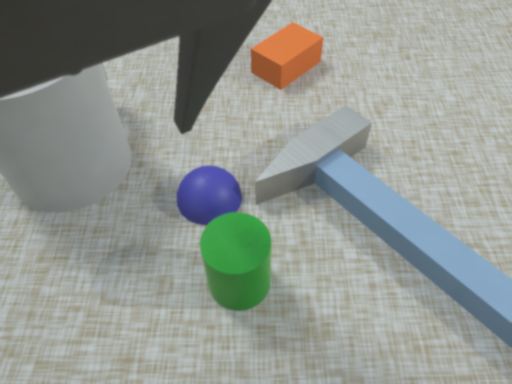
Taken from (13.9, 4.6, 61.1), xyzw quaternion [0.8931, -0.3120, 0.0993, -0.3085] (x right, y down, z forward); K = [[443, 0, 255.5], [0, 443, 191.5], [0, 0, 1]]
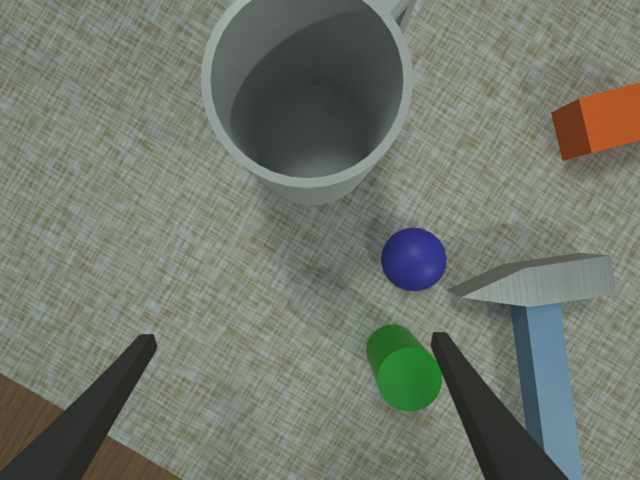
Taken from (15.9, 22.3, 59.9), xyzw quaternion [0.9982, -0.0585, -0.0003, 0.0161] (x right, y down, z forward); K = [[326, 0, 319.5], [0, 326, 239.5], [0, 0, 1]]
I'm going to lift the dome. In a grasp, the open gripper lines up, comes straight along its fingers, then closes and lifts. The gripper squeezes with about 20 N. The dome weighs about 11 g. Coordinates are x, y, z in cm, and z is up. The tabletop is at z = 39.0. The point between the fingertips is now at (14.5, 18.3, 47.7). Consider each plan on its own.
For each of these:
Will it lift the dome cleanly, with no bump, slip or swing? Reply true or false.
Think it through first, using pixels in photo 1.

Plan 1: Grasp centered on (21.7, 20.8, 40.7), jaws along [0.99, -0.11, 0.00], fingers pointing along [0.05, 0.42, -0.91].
Open fingertips: (116, 207) and (269, 137)
Their height above the table: 1.7 cm
Way in: clear.
The fingers overlap it by 0.5 cm from their tips.
They meet a corner or a slope.
That's too steep for friction to hold.
Answer: false

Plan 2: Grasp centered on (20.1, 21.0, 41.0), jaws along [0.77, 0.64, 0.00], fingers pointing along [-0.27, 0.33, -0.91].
Open fingertips: (139, 251) and (197, 117)
Their height above the table: 2.0 cm
Way in: clear.
Between the pads: nothing. They close 0.5 cm to the side of it.
Answer: false
